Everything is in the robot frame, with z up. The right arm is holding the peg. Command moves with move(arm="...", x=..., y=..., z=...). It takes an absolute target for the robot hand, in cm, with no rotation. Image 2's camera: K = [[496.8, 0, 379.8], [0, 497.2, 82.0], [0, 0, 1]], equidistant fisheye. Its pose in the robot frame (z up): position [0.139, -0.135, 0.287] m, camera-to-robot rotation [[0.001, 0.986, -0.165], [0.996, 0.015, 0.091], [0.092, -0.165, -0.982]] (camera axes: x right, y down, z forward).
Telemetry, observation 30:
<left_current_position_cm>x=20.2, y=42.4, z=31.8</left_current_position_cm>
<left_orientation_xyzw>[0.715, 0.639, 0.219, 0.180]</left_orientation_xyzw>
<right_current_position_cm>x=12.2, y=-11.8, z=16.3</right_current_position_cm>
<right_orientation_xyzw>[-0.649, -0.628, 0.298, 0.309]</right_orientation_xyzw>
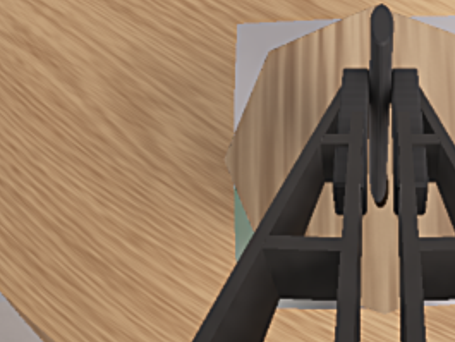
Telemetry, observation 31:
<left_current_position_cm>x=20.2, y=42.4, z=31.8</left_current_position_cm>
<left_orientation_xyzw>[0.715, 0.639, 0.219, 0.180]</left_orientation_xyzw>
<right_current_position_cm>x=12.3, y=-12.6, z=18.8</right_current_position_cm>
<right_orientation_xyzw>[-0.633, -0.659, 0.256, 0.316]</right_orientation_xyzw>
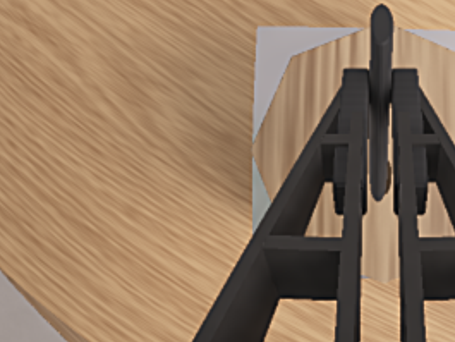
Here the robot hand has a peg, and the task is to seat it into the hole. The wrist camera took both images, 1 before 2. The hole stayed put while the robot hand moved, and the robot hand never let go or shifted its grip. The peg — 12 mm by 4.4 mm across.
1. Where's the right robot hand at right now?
x=12.3, y=-12.6, z=18.8

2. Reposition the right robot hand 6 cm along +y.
move(arm="right", x=12.3, y=-6.6, z=18.8)

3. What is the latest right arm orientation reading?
[-0.633, -0.659, 0.256, 0.316]
